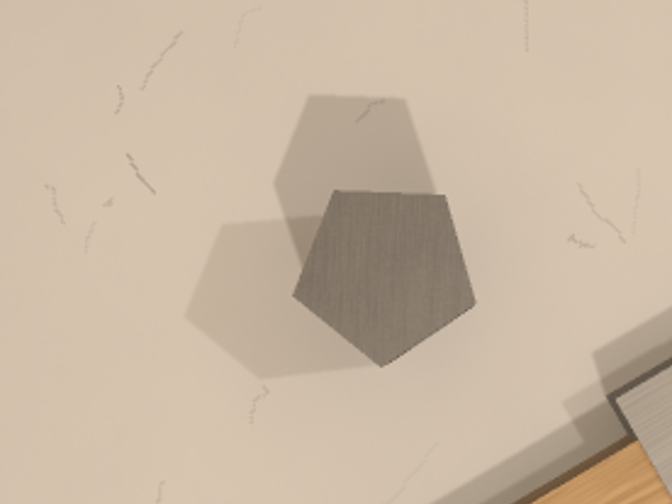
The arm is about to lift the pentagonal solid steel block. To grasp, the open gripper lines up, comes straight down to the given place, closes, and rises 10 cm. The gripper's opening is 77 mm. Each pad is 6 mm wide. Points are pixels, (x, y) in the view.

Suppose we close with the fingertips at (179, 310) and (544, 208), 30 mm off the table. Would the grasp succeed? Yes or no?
Yes
